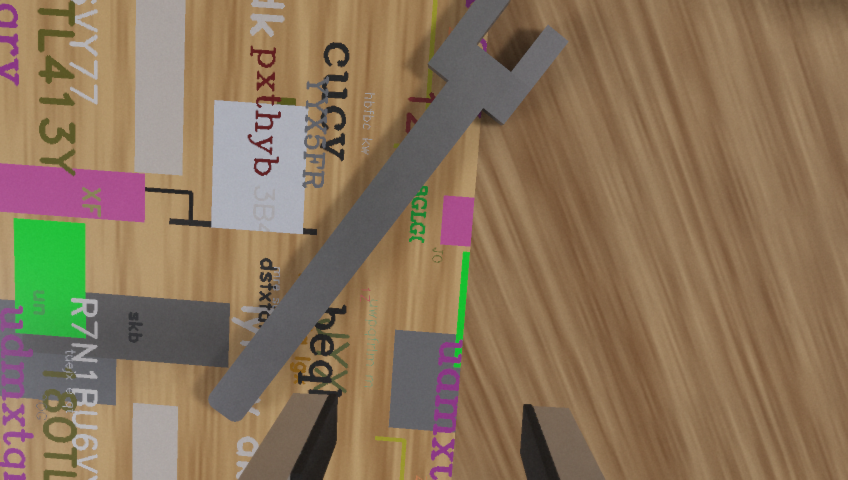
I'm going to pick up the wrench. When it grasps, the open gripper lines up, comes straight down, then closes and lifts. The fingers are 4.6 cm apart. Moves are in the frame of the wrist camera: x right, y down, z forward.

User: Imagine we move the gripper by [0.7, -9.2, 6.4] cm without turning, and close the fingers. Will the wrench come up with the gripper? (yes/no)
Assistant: no
